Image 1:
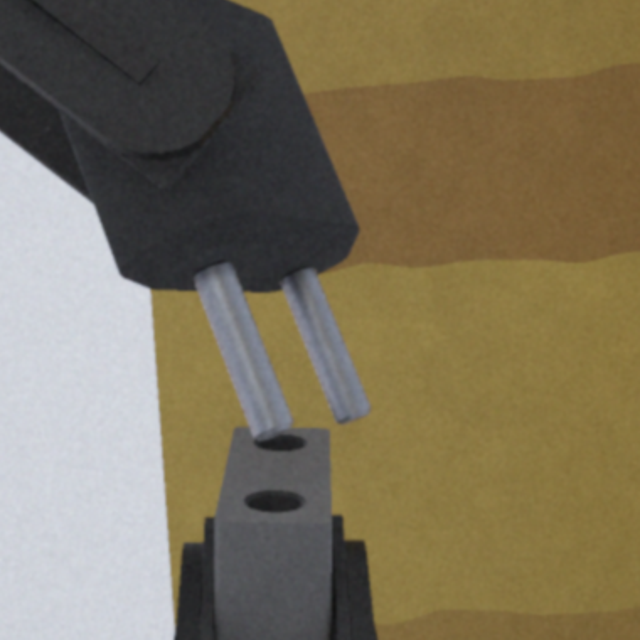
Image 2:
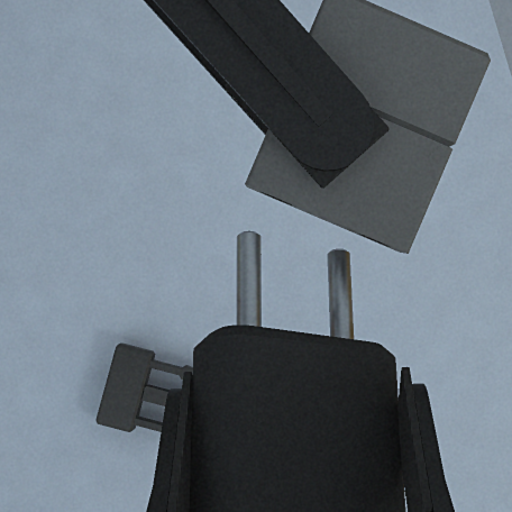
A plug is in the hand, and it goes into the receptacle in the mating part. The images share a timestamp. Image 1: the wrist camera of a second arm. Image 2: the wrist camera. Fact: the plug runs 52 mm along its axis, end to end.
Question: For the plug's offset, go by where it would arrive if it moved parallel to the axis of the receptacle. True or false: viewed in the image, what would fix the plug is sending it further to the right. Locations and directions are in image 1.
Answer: False
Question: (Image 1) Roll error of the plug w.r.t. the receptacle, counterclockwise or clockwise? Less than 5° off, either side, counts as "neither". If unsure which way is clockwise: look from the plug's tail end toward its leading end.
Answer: Clockwise
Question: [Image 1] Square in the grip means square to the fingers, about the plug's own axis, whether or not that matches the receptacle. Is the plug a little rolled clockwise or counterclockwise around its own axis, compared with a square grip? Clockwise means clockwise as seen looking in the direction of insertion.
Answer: Clockwise
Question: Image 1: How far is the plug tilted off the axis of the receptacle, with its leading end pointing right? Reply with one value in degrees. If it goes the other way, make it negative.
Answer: 22
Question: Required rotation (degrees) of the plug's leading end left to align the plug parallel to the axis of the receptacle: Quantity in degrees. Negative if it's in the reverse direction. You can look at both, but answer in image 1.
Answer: 22
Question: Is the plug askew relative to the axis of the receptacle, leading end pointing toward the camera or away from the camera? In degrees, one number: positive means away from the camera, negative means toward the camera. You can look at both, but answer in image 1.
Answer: -24
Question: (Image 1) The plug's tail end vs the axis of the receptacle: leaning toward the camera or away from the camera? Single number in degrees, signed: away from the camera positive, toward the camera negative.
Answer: 24
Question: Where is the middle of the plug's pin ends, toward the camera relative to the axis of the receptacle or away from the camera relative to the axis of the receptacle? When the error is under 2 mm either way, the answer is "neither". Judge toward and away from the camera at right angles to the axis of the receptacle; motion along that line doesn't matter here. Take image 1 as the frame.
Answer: Toward
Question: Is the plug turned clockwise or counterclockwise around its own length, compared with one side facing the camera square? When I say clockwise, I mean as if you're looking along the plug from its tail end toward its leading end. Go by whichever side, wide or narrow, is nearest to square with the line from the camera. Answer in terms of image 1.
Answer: Clockwise
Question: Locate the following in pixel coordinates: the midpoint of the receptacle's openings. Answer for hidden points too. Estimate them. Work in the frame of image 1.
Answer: [277, 469]
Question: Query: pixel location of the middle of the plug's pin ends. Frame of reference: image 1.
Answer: [318, 426]
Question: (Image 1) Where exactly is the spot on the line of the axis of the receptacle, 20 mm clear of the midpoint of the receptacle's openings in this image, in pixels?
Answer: [279, 292]
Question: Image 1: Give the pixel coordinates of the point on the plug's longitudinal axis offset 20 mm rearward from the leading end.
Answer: [251, 258]
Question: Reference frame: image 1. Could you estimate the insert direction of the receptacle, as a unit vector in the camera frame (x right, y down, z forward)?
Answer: [-0.01, 0.98, 0.18]
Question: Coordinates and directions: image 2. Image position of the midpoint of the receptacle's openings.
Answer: [325, 219]
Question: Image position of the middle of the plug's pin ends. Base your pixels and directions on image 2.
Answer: [295, 243]
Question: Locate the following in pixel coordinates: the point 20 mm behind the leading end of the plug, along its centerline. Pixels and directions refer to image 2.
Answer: [297, 349]
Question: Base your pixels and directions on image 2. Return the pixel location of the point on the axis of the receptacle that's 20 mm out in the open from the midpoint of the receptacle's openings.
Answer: [281, 322]
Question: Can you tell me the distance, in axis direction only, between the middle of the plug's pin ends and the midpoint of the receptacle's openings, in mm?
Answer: 6
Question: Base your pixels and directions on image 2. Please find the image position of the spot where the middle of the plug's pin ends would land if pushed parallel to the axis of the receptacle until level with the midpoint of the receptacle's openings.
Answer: [307, 213]
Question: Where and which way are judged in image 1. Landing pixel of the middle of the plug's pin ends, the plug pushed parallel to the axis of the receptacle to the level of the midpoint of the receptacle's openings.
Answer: [317, 480]
